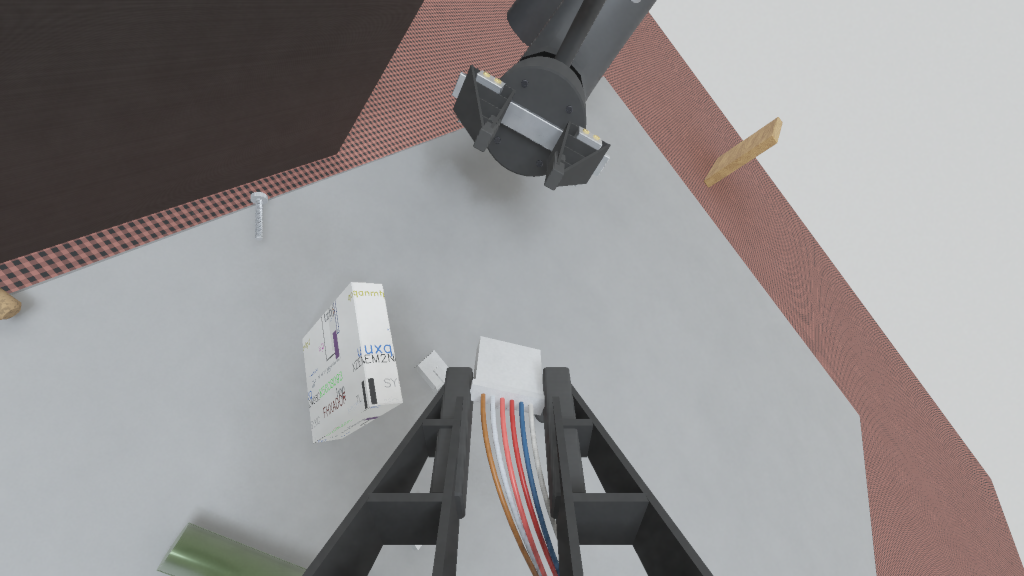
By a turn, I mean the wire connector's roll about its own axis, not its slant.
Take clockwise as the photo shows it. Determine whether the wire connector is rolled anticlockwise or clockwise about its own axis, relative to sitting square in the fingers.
clockwise
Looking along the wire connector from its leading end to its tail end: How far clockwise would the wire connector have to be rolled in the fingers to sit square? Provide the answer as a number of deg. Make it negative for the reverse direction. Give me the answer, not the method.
15
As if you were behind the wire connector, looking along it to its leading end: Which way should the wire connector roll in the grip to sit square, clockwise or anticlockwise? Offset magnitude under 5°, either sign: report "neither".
anticlockwise
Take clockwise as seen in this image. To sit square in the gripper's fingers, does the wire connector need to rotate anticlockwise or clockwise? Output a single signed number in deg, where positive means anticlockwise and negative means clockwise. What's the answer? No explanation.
15
